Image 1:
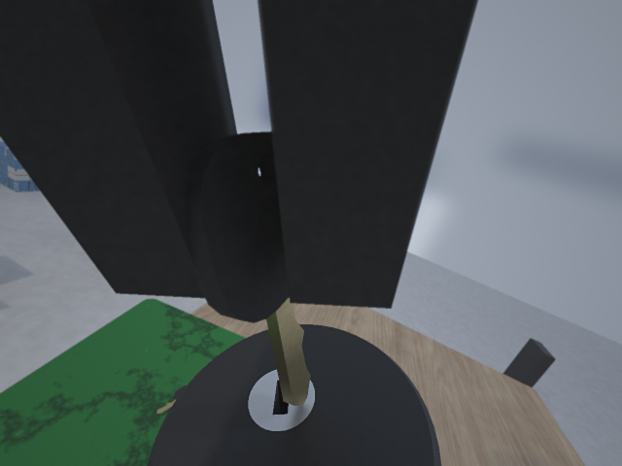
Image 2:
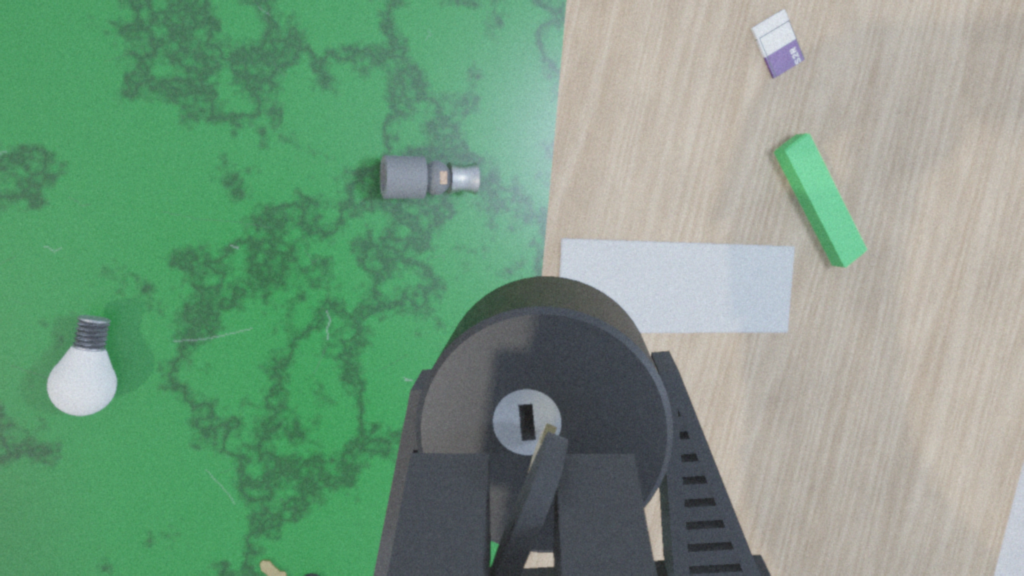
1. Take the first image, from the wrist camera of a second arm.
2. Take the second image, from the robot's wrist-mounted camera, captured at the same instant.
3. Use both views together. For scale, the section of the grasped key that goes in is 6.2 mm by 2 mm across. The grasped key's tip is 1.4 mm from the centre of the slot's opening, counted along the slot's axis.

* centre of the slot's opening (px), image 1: [282, 396]
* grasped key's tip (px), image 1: [300, 399]
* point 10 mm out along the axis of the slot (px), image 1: [277, 353]
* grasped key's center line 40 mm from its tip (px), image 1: [258, 168]
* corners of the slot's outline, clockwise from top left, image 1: [277, 380], [290, 379], [287, 414], [272, 415]
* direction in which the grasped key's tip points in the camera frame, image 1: [0.11, 0.93, 0.34]
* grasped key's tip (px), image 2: [547, 433]
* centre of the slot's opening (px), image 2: [527, 422]
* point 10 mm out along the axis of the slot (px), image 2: [524, 441]
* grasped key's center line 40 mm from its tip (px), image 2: [519, 541]
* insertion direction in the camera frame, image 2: [0.06, -0.16, 0.98]
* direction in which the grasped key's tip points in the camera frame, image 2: [0.13, -0.18, 0.97]
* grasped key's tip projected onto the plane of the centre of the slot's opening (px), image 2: [547, 430]
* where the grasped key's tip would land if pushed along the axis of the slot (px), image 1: [300, 404]

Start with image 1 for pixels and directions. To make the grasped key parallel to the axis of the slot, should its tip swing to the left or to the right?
left

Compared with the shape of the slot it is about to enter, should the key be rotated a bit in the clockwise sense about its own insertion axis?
No

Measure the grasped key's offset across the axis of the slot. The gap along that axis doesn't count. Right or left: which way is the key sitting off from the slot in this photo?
right

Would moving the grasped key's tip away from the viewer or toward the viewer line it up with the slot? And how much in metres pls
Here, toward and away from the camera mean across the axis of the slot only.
away, 0.0023 m

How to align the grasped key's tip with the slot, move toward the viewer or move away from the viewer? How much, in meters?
away, 0.0023 m

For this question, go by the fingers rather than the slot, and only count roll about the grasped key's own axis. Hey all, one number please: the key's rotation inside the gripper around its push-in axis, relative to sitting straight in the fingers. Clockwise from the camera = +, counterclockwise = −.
22°
